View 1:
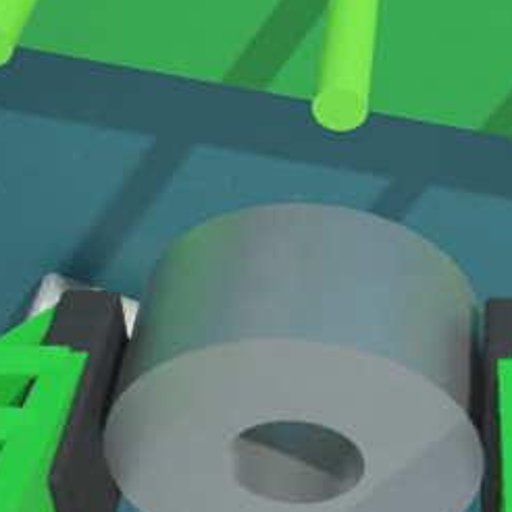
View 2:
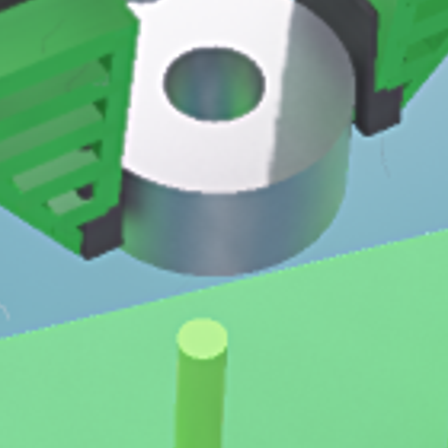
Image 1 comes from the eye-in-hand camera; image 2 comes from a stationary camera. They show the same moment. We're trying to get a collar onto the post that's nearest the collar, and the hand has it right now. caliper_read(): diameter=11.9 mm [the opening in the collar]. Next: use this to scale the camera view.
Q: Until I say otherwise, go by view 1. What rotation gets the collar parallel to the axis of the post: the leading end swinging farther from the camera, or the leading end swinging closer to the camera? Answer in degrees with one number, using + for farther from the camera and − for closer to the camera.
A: 0.0

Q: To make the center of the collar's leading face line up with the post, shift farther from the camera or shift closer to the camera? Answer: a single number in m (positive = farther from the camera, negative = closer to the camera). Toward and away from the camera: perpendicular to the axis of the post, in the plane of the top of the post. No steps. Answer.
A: 0.000
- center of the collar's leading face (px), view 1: [312, 324]
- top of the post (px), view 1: [339, 109]
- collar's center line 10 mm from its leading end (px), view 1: [301, 410]
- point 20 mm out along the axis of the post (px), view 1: [324, 231]
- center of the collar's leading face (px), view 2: [210, 171]
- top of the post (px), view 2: [202, 338]
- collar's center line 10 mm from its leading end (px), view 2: [212, 115]
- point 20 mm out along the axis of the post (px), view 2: [207, 239]
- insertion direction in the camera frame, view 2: [-0.01, 0.62, 0.78]
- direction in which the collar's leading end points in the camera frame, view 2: [-0.01, 0.62, 0.78]
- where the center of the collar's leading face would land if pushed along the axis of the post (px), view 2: [202, 338]
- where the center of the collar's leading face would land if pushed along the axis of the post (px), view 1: [339, 109]
